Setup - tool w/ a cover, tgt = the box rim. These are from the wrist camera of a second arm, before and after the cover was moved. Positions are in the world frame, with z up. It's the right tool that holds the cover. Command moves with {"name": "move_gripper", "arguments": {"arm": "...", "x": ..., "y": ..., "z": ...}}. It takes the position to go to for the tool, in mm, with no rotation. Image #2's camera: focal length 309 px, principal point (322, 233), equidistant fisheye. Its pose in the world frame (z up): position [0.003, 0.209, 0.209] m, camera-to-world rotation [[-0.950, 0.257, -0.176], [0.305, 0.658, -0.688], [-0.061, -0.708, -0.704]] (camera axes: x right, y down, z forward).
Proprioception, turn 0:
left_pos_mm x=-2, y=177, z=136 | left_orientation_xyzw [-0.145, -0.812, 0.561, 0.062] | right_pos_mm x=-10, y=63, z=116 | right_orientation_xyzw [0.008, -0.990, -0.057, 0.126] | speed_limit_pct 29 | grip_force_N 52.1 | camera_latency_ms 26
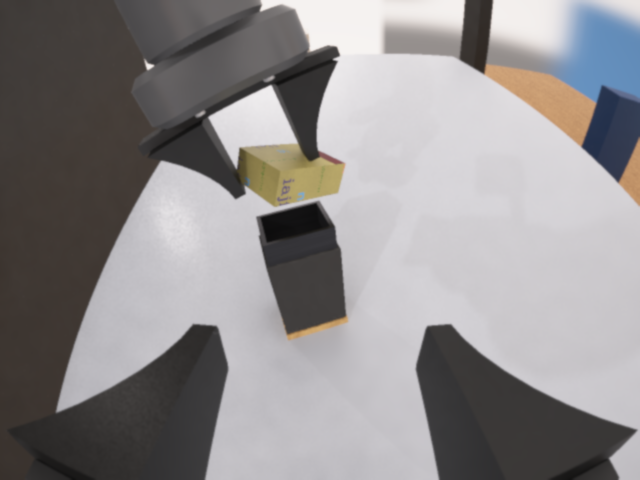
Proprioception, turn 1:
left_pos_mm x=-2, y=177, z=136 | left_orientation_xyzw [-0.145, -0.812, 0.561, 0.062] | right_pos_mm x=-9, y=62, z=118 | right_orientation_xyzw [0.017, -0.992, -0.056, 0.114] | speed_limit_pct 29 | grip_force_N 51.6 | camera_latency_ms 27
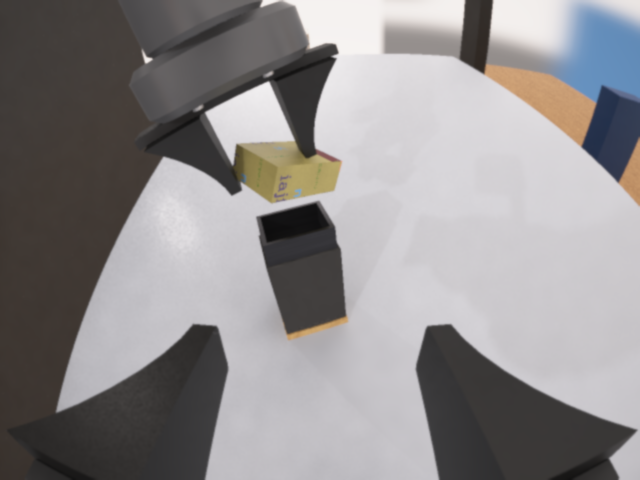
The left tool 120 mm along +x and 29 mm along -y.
{"name": "move_gripper", "arguments": {"arm": "left", "x": 118, "y": 148, "z": 136}}
